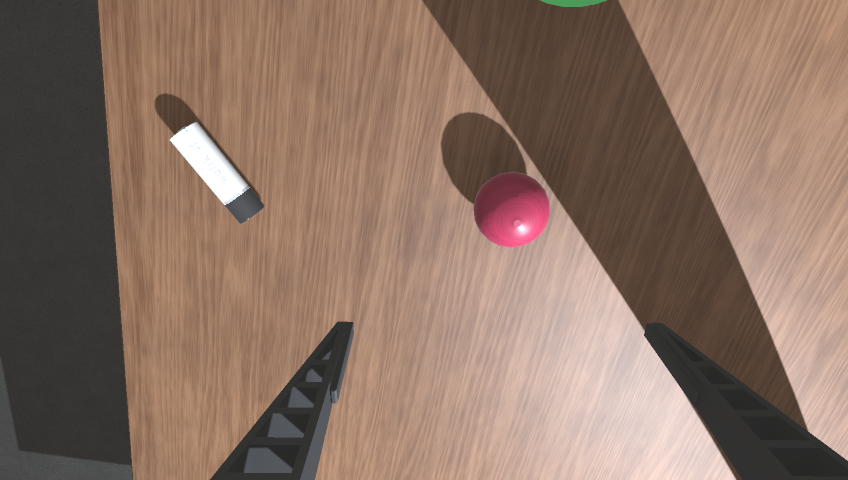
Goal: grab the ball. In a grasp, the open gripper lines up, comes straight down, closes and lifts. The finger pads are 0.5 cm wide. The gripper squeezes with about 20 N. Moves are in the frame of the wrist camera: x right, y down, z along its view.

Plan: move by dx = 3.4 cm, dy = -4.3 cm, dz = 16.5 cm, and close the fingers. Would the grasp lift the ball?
Yes

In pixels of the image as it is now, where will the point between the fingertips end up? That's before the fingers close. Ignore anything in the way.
(512, 218)

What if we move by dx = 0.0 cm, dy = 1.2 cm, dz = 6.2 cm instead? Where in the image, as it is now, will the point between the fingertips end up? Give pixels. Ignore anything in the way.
(478, 329)

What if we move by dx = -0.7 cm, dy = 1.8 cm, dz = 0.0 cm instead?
(478, 384)

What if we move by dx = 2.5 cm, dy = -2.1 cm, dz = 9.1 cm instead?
(521, 255)

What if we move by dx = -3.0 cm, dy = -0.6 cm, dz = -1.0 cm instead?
(406, 313)

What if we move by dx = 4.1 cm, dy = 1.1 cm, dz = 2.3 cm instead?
(599, 345)

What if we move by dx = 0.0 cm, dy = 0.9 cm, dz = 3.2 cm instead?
(486, 337)
